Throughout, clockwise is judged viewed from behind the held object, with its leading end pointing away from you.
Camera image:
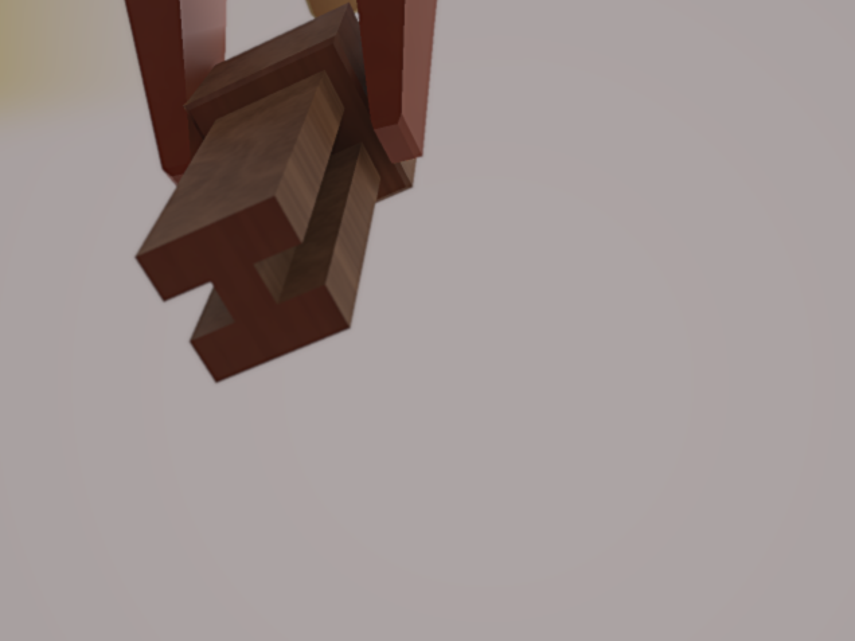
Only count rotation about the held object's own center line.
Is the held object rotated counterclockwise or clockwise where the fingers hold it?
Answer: clockwise
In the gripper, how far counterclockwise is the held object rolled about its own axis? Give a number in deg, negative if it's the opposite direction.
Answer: -10
